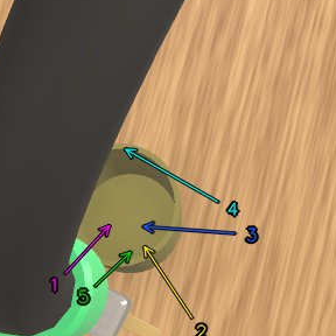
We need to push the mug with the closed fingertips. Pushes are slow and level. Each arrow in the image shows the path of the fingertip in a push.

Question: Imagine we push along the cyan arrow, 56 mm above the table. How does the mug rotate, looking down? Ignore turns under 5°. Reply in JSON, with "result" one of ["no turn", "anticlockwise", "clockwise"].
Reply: {"result": "anticlockwise"}

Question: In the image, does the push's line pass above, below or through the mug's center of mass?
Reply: Above it

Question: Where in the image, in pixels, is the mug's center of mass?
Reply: (119, 208)

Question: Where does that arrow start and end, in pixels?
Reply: From (218, 201) to (125, 149)
